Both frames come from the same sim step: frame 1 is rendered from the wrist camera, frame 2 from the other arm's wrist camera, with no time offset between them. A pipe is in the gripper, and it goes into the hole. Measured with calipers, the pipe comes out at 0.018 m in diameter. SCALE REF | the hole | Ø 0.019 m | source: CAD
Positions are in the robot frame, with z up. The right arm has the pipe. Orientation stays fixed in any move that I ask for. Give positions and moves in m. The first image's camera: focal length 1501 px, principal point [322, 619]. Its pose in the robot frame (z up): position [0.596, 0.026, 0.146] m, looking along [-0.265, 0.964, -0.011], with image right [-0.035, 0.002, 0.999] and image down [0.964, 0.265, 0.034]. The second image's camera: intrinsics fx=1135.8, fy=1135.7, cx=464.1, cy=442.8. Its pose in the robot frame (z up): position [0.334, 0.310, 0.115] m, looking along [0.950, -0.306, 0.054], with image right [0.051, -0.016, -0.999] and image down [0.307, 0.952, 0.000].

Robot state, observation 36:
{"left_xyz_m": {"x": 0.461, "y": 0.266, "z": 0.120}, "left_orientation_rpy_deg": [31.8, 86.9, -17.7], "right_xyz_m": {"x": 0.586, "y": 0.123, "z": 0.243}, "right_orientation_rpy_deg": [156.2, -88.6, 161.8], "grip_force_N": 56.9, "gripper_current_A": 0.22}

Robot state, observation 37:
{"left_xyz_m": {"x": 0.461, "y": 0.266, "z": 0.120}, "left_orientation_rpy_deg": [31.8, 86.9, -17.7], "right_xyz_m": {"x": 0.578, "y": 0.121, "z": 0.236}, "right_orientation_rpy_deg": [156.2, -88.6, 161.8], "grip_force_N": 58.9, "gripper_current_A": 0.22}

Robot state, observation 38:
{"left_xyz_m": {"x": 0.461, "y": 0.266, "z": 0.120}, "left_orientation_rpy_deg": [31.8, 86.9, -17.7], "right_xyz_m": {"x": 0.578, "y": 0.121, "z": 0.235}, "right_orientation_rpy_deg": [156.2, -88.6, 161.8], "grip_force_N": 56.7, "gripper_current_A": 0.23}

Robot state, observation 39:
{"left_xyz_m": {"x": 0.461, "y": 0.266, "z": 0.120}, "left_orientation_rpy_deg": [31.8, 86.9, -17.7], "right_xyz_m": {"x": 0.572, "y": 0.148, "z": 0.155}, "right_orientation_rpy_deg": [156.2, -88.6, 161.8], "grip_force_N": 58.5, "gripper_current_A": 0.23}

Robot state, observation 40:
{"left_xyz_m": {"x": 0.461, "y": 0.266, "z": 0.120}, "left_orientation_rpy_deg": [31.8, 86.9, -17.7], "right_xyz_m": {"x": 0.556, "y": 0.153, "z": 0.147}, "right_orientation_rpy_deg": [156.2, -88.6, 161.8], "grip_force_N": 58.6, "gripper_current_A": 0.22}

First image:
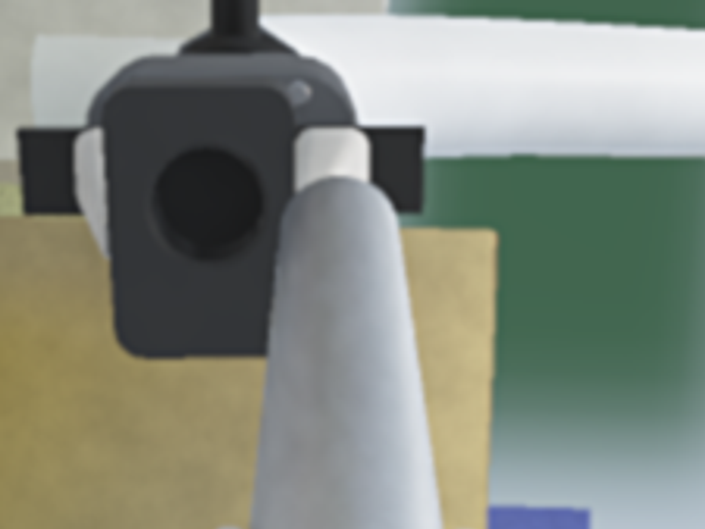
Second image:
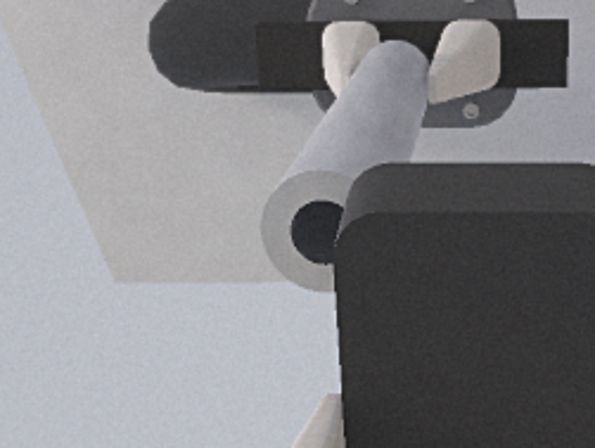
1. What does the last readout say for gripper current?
0.22 A

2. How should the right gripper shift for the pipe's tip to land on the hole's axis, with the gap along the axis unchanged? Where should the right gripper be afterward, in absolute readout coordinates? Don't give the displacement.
{"x": 0.557, "y": 0.153, "z": 0.126}

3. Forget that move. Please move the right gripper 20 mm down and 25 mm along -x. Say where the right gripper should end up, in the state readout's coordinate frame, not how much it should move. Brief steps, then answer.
Now at {"x": 0.556, "y": 0.153, "z": 0.147}
Move by {"x": -0.025, "y": 0.000, "z": -0.020}
x: 0.556 - 0.025 = 0.531
y: 0.153 + 0.000 = 0.153
z: 0.147 - 0.020 = 0.127
Final answer: {"x": 0.531, "y": 0.153, "z": 0.127}

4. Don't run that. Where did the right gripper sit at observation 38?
{"x": 0.578, "y": 0.121, "z": 0.235}
